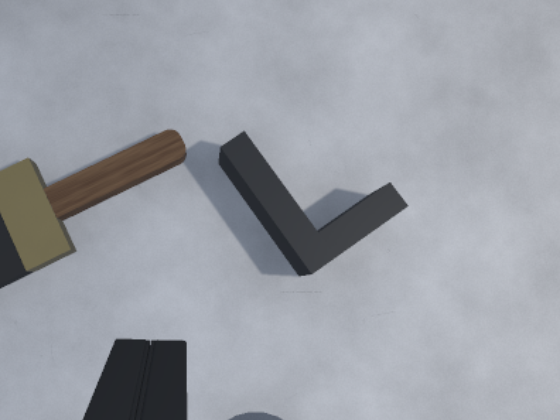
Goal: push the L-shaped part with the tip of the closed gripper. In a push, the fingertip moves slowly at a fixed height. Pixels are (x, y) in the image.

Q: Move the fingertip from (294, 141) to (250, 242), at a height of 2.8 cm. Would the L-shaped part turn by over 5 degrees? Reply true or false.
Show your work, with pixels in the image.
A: In the image, it goes mostly down.
The center of mass is at (302, 212). Projected to the push's height, it's at (306, 209).
The push's line passes left of the center of mass.
Pushing down, left of the center of mass, turns it counterclockwise.
Answer: true
